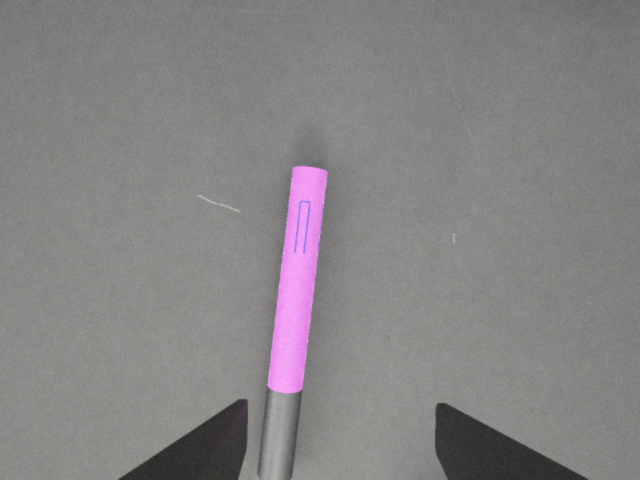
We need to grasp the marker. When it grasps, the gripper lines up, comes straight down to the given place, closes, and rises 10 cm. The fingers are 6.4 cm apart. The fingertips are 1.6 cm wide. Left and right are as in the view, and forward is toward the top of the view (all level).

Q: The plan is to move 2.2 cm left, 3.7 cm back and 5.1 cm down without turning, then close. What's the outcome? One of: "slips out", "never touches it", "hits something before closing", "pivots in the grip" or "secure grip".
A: secure grip

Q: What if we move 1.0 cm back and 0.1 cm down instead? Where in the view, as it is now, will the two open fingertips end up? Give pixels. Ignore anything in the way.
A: (248, 451) and (434, 454)

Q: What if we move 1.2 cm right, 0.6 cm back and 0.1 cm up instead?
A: (283, 442) and (471, 445)

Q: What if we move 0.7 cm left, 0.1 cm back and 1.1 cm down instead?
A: (233, 411) and (406, 414)

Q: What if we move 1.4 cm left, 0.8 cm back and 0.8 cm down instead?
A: (213, 435) and (391, 438)

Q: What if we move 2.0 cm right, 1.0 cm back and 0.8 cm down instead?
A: (307, 440) and (485, 443)

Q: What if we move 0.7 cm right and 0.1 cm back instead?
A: (269, 426) and (456, 430)
